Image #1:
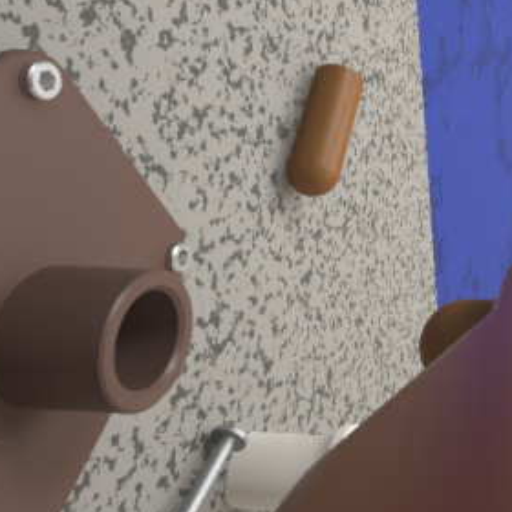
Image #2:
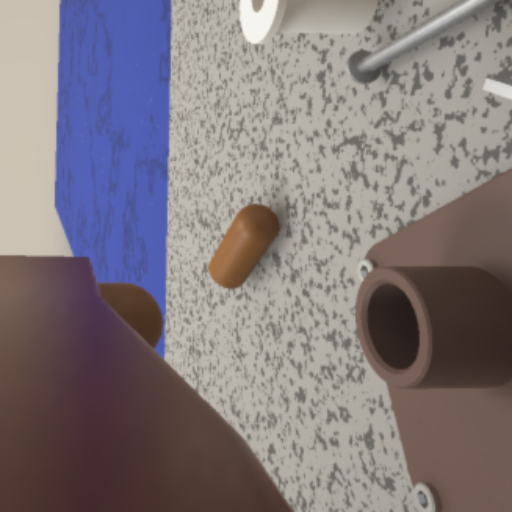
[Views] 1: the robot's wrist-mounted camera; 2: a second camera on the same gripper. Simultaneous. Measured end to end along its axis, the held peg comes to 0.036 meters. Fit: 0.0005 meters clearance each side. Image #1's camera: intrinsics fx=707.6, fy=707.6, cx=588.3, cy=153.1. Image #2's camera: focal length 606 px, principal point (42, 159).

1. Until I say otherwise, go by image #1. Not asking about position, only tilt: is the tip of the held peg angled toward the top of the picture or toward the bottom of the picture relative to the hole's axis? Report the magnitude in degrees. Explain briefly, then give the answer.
Tip at (421, 344)
10 mm back along its center line: (489, 345)
If it were straight, that would be at (489, 347)
The difference has a component of 2.6 px toward the top of the picture
At about 7.16 px/mm, that's 2.6 / 7.16 = 0.4 mm
Its tail end leans asin(0.4 / 10) = 2° that way, so its tip points toward the bottom of the picture
=> 2° down
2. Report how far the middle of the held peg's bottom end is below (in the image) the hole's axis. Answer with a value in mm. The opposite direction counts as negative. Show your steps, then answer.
Tip at (421, 344), hole at (152, 340)
Gap along the axis ≈ 38.7 mm
Pushed straight in, it lands at (163, 332)
Its miss has a component of 8.5 px toward the top of the picture
Scale that way ≈ 7.2 px/mm
Offset = 8.5 / 7.2 = 1.2 mm
=> -1.2
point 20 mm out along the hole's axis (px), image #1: (287, 346)
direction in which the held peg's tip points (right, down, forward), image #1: [-1.00, 0.00, 0.03]
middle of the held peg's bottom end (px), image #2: (161, 320)
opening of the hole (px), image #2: (388, 325)
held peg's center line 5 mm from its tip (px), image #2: (132, 321)
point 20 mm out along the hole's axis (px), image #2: (274, 326)
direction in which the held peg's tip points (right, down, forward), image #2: [1.00, -0.01, 0.04]
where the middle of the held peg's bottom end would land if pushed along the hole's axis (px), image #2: (379, 319)
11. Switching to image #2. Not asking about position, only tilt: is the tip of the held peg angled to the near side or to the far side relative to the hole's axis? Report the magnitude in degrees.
2° to the near side
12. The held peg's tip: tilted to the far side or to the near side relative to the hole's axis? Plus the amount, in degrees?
2° to the near side
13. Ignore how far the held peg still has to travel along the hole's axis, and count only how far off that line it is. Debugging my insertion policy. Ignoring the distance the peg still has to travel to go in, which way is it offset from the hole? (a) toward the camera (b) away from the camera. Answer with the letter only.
b
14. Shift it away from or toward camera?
Toward
